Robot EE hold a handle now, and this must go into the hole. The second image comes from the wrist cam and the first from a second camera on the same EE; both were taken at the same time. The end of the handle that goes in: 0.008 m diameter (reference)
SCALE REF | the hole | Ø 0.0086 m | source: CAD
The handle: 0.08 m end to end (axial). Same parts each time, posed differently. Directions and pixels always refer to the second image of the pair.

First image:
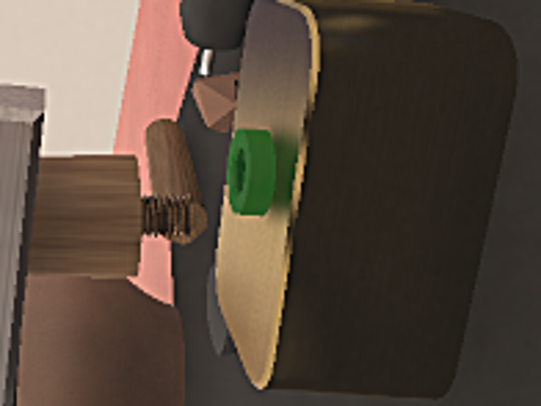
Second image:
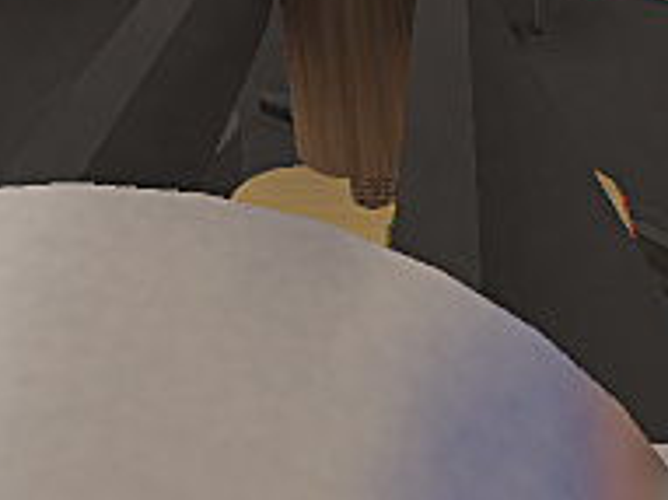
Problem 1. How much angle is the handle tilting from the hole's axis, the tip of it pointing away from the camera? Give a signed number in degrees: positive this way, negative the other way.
0
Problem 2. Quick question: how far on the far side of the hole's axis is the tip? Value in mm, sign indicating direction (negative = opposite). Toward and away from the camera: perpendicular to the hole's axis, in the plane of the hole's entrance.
-1
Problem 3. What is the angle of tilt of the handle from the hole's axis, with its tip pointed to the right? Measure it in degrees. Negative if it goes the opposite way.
+4
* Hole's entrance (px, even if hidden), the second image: (436, 232)
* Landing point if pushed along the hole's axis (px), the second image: (379, 239)

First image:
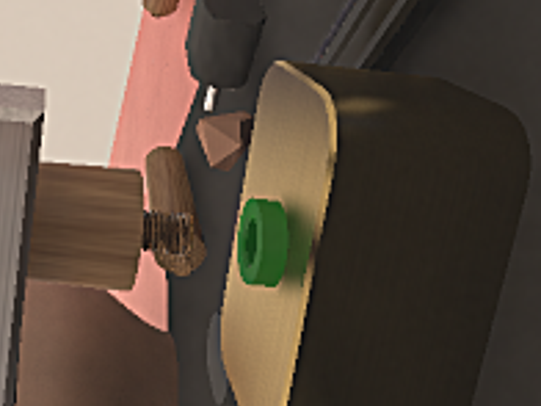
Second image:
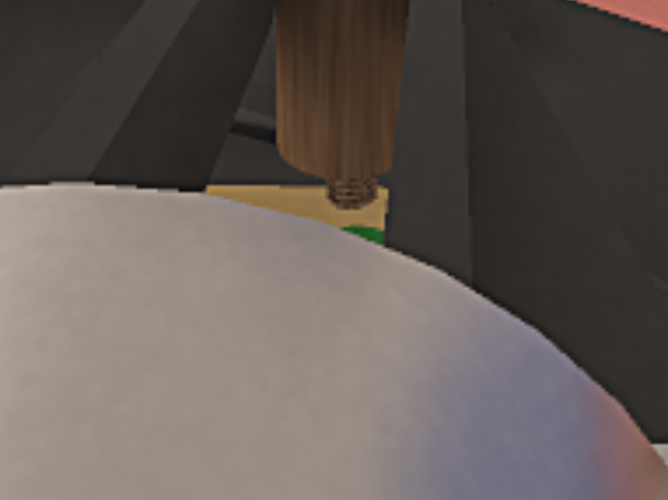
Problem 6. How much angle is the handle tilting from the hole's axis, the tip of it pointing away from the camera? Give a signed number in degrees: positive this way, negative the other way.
0
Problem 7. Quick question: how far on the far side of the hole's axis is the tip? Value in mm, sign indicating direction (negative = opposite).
0
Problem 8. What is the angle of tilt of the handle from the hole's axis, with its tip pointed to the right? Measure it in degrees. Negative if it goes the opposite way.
0
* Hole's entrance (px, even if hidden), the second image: (353, 259)
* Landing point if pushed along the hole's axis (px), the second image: (353, 259)

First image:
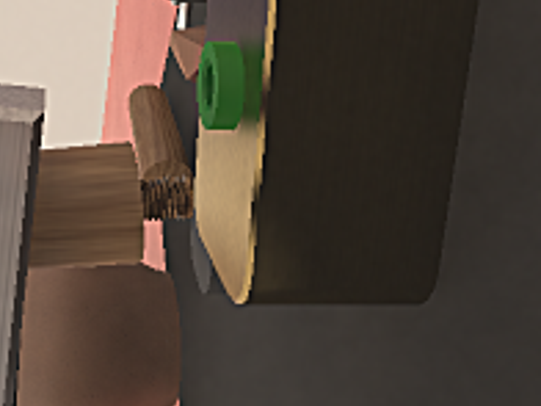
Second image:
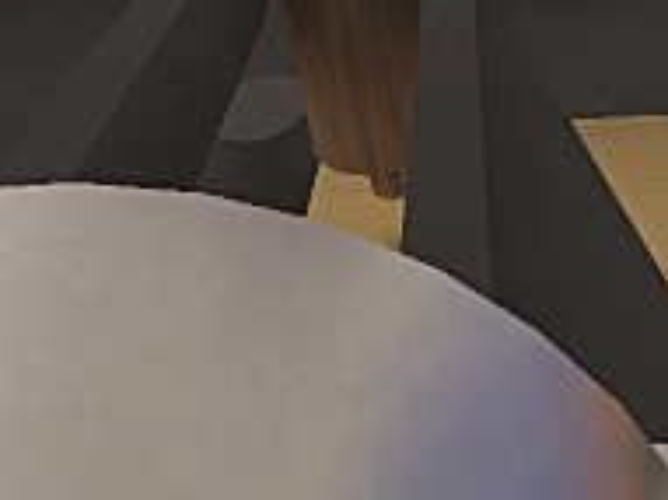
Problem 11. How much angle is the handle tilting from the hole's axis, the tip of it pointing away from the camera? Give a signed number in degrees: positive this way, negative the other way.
+1
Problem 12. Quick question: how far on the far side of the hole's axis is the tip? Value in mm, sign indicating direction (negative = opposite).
+1
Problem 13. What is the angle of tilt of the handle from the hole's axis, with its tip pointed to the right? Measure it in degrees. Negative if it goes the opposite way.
+5
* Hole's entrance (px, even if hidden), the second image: (535, 187)
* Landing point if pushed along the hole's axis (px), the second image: (398, 194)
